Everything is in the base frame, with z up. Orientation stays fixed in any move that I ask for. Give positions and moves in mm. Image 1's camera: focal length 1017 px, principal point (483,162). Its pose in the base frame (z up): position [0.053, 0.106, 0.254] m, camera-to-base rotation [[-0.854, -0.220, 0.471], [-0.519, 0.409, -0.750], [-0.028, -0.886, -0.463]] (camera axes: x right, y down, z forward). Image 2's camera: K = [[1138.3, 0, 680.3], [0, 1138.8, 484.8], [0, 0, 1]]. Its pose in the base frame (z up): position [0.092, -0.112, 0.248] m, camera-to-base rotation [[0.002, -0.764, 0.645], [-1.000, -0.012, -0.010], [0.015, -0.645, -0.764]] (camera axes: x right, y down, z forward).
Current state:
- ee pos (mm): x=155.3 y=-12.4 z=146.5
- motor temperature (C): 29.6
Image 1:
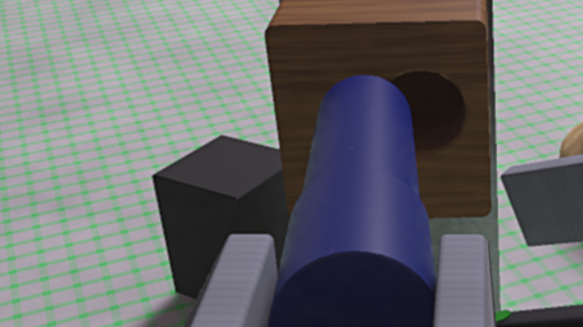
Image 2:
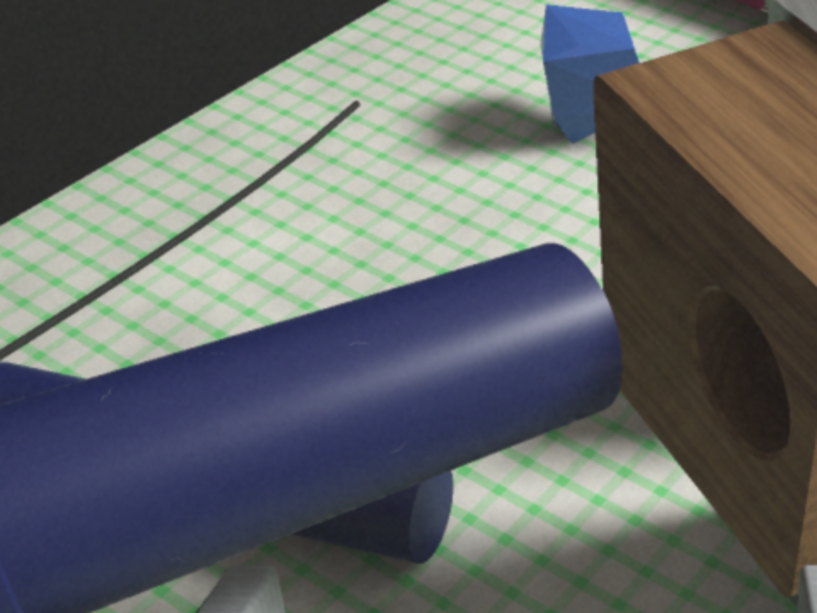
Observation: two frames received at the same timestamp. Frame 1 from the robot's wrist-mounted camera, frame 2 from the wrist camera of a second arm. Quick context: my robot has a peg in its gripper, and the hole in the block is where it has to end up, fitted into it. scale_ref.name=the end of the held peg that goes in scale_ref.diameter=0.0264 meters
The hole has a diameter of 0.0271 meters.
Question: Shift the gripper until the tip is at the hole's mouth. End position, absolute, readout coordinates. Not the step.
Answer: x=153.7 y=-37.7 z=138.8
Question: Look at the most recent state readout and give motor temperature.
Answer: 29.6 C
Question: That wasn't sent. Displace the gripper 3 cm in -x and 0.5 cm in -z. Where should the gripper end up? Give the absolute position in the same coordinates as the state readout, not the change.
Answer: x=125.3 y=-12.4 z=141.5
